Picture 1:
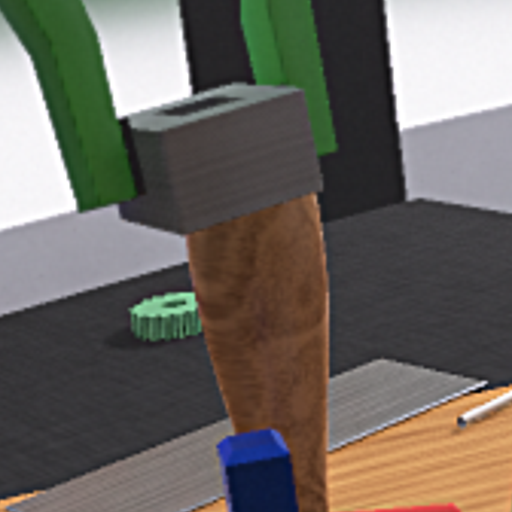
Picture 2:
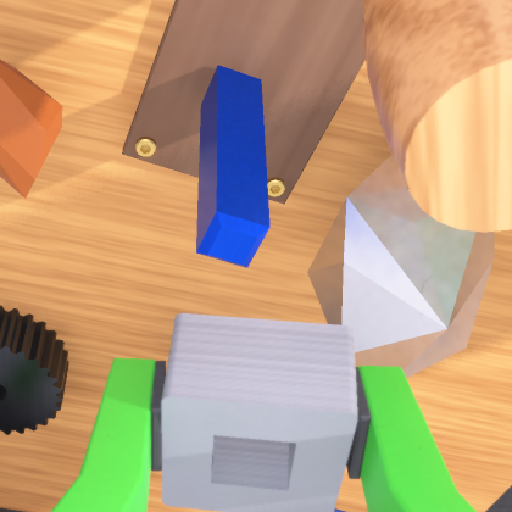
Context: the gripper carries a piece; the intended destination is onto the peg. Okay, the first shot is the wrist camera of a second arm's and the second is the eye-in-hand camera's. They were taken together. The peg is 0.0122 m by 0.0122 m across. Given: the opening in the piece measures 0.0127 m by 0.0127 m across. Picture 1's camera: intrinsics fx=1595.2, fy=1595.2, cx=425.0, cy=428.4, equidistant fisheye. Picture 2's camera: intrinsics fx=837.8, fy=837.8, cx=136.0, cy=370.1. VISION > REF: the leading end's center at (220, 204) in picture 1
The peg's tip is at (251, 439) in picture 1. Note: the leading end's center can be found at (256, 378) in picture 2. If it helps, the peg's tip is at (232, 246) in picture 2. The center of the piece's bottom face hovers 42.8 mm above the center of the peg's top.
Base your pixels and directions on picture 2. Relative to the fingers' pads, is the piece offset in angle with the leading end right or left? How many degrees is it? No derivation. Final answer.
Right, 4 deg
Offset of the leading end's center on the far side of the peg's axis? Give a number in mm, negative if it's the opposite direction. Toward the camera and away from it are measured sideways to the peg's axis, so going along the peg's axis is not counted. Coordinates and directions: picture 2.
-6.0
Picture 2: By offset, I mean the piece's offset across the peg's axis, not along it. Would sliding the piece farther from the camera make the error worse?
No
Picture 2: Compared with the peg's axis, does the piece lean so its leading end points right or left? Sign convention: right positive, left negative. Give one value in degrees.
4
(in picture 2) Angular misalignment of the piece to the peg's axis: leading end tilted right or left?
Right
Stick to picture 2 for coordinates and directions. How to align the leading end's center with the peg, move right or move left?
Left
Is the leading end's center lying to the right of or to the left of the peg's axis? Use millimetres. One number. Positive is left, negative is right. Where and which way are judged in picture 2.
-4.1
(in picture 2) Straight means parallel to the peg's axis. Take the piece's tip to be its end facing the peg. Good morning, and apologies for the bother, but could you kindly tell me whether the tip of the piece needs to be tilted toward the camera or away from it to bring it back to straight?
Toward
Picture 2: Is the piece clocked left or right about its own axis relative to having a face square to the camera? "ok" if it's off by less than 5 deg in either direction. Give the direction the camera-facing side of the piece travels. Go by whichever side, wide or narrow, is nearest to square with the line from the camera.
ok
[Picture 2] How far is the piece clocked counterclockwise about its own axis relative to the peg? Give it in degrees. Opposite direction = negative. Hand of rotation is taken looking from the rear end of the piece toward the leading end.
19
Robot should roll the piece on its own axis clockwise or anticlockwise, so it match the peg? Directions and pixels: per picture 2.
clockwise
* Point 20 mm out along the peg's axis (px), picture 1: (235, 336)
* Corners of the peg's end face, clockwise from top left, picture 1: (226, 436), (269, 428), (276, 442), (232, 450)
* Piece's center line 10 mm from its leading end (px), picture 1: (208, 151)
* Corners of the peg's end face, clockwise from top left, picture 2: (221, 226), (257, 237), (242, 265), (207, 254)
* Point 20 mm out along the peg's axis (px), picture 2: (233, 312)
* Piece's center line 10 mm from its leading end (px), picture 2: (254, 422)
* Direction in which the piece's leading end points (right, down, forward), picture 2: [0.14, -0.73, 0.67]
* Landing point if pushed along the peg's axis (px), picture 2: (251, 223)
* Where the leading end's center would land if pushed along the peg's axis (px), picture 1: (252, 426)
